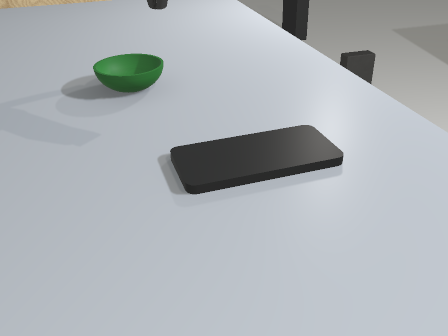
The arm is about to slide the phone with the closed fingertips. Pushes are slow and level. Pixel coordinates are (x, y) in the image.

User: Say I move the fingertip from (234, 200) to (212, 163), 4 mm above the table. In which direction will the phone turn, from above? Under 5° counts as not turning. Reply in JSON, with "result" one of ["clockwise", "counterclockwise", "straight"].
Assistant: {"result": "clockwise"}
